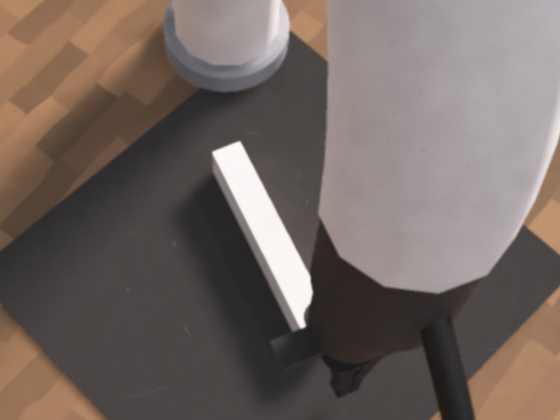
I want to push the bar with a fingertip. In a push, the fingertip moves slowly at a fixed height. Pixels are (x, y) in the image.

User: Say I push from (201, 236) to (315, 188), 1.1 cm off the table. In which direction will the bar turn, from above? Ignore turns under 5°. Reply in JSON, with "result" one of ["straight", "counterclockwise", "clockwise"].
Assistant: {"result": "clockwise"}
